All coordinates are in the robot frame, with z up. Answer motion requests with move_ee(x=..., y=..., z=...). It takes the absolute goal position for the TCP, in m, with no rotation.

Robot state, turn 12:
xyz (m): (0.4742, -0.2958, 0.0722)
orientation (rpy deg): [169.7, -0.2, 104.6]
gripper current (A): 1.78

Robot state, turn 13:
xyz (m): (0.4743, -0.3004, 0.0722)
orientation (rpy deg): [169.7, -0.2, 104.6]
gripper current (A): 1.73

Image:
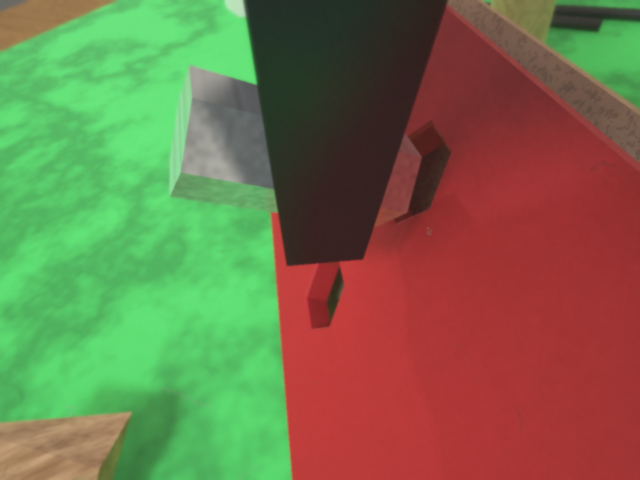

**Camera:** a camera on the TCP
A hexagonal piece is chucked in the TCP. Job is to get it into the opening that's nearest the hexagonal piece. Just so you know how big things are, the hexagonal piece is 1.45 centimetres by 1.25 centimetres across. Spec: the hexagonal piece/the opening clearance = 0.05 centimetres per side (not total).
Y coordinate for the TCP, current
-0.3004 m

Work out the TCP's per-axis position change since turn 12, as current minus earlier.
(0.0001, -0.0046, 0.0000)

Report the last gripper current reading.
1.73 A
